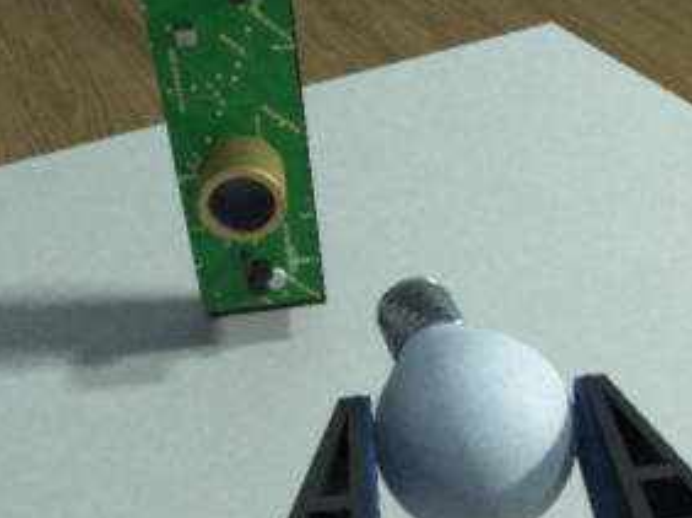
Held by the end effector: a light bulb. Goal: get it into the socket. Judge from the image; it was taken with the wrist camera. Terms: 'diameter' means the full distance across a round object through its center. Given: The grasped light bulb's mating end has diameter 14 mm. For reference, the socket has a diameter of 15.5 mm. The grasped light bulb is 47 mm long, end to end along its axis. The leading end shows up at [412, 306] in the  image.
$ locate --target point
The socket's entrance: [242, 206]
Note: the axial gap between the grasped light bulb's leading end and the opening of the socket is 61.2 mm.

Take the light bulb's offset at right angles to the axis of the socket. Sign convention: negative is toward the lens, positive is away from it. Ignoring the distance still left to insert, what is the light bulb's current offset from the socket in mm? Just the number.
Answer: -13.5
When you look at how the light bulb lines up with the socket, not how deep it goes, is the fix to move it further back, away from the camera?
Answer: Yes
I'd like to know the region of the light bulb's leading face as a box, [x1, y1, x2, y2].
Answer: [375, 275, 448, 336]
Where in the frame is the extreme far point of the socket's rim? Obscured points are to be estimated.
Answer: [246, 233]
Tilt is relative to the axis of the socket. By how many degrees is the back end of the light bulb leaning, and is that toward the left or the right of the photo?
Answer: 9°, toward the right.
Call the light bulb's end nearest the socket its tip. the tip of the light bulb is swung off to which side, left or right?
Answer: left
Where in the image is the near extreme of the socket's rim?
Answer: [237, 177]
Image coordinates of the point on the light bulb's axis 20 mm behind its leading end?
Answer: [449, 381]
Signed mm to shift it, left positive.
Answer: 31.1 mm
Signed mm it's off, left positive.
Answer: -31.1 mm
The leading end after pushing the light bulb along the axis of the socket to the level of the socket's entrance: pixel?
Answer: [372, 139]
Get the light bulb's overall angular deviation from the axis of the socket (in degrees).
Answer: 9
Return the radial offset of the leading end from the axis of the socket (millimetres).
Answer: 34.0
